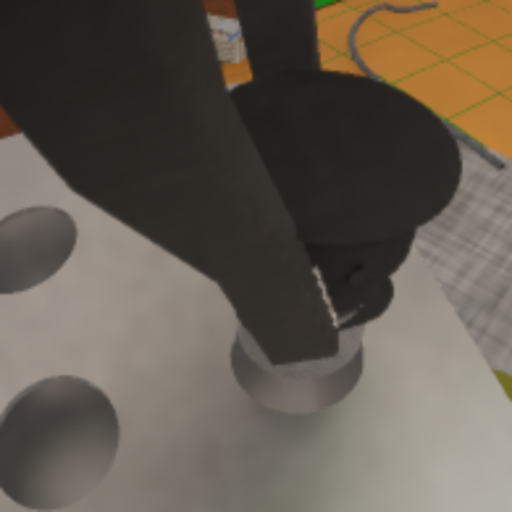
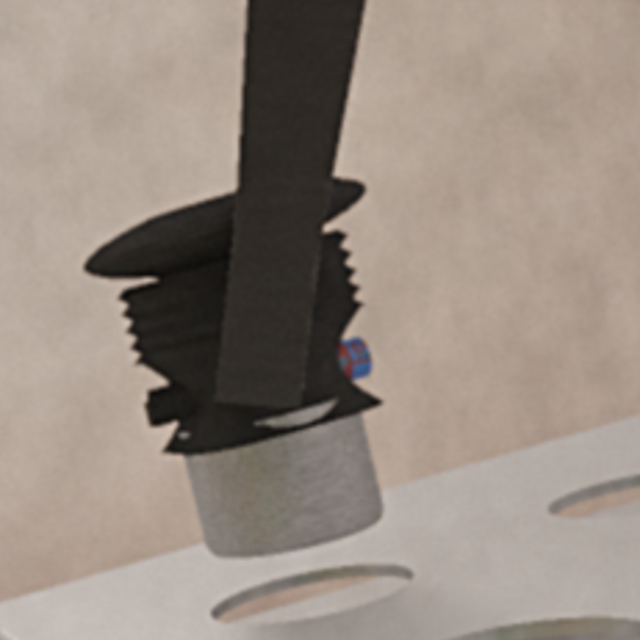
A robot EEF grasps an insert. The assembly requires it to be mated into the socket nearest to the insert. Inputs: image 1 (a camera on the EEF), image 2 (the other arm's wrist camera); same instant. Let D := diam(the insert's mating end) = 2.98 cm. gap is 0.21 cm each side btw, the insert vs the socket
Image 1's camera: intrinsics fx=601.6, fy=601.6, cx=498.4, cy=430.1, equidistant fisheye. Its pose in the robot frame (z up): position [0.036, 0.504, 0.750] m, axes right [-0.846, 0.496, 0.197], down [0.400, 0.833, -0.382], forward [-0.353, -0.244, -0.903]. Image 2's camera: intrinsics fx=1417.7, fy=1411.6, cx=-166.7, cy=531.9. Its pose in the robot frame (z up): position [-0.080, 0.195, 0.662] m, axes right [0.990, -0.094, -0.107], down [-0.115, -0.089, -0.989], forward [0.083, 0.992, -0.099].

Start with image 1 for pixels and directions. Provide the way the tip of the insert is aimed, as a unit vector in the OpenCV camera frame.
[-0.33, 0.44, 0.83]
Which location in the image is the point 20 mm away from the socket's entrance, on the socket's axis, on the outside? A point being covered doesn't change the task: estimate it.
[303, 303]
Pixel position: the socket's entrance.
[297, 353]
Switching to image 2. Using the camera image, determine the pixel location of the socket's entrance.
[309, 593]
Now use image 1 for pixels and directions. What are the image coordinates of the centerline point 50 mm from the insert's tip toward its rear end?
[324, 159]
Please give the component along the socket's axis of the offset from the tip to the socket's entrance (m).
0.0106 m
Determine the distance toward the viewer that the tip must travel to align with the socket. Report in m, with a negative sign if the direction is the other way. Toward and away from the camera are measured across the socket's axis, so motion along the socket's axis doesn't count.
0.0000
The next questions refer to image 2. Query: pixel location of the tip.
[295, 534]
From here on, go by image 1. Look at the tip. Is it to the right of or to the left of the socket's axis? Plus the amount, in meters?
0.0000 m
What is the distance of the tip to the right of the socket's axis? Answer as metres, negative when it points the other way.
0.0000
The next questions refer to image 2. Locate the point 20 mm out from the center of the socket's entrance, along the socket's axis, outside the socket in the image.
[282, 481]
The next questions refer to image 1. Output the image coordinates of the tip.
[300, 328]
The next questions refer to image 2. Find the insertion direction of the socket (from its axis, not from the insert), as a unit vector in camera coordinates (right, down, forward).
[0.27, 0.96, 0.11]
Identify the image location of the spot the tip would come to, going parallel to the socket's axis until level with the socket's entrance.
[309, 593]
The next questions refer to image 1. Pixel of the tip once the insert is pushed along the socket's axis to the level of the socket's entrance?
[297, 353]
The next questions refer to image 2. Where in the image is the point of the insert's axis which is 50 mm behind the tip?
[225, 249]
